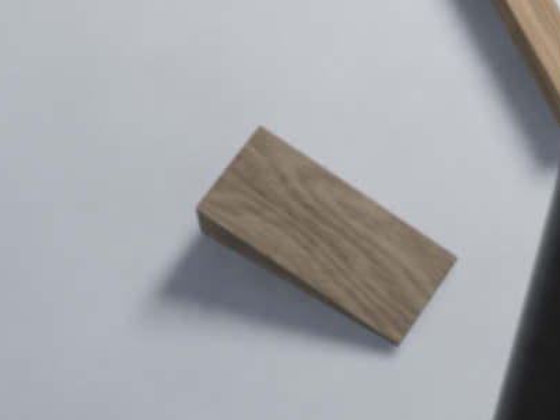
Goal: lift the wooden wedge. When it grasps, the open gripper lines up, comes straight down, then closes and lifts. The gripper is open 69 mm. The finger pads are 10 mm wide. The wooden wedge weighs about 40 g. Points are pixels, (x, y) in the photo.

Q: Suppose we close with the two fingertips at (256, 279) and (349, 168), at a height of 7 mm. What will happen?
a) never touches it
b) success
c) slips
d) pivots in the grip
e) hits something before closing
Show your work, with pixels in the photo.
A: Way in: clear.
The fingers overlap it by 9 mm from their tips.
Width at the pads: 49 mm
Once gripped, the pads press on it head-on.
Weight: about 40 g
Center of mass: (302, 223), 1 mm horizontally from the middle of where it's gripped
The pads can hold that.
Answer: b
